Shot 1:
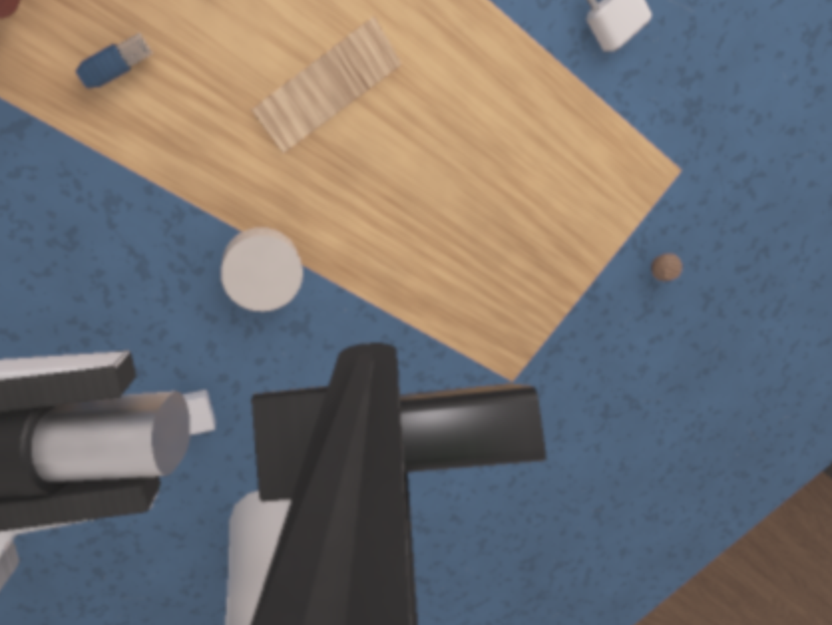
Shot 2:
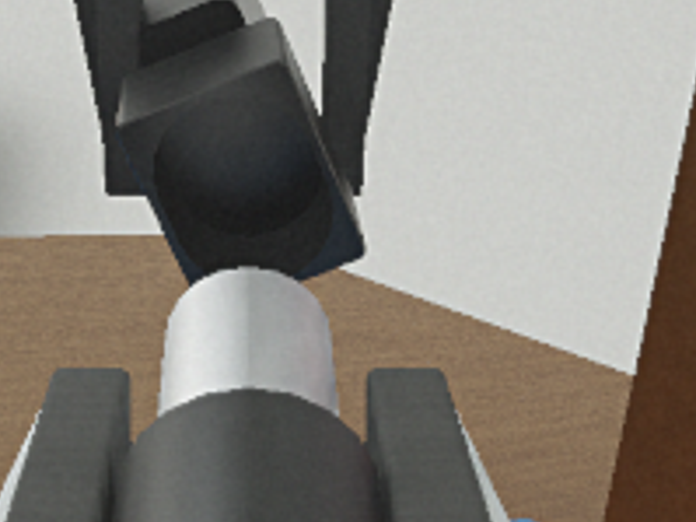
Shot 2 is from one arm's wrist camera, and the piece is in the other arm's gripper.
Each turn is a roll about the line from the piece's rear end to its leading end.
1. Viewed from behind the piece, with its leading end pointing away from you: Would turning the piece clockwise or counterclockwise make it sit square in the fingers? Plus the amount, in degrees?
counterclockwise, 23°
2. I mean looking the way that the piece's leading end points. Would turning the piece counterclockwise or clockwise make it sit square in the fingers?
counterclockwise
